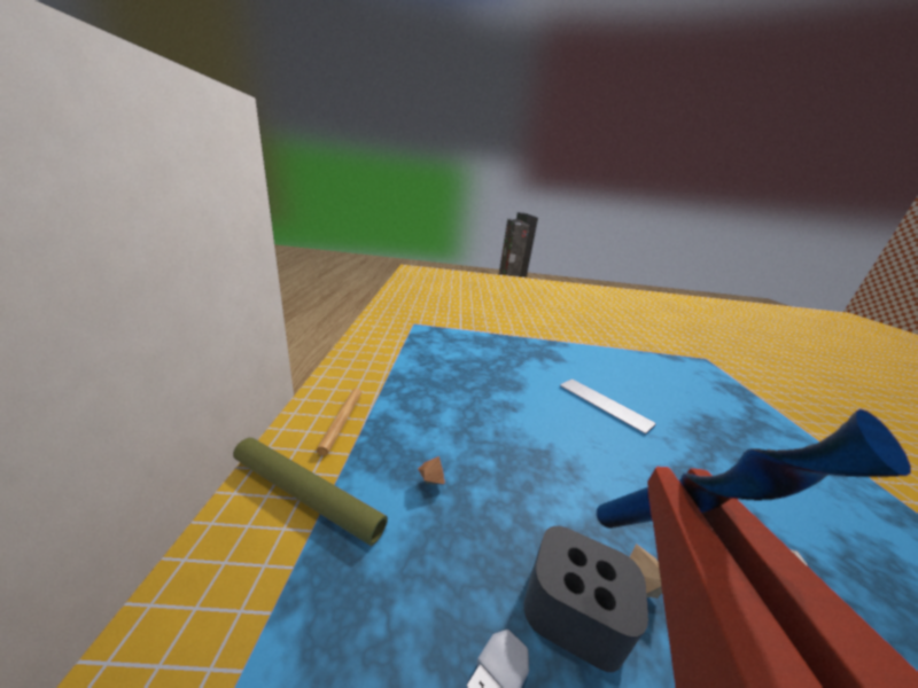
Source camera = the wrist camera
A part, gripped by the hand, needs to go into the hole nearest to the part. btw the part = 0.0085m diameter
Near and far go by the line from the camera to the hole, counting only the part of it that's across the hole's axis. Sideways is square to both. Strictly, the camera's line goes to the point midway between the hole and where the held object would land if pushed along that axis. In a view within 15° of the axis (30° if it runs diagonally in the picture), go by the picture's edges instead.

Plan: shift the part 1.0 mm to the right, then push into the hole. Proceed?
No. That move goes the wrong way. Swing the part's top 14° to the left and 30° away from the viewer, pivoting on its leading end. Shift the part 1.0 mm to the left. Then slide it straight in.
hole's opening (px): (574,583)
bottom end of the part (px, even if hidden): (606,515)
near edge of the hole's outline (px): (570,591)
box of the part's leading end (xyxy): [597, 506, 616, 526]
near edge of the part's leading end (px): (602,523)
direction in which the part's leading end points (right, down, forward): [0.03, 0.54, 0.84]
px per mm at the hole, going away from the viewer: 2.0
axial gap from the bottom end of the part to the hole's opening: 44.8 mm
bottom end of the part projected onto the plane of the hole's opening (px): (576,584)
